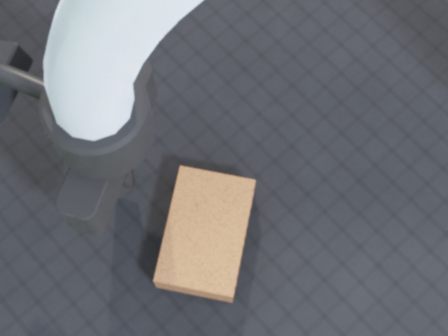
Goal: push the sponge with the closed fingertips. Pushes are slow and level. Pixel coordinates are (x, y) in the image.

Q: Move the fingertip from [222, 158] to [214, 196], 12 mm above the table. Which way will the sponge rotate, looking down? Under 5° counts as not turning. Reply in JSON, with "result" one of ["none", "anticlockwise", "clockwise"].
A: {"result": "none"}
